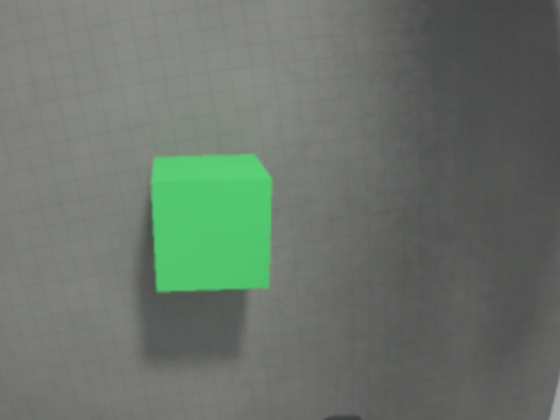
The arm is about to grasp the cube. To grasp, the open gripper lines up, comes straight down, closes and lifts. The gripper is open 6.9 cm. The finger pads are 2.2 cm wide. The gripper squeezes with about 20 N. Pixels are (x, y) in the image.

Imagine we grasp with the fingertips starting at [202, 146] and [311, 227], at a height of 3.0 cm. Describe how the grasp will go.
It slips out as the fingers close.
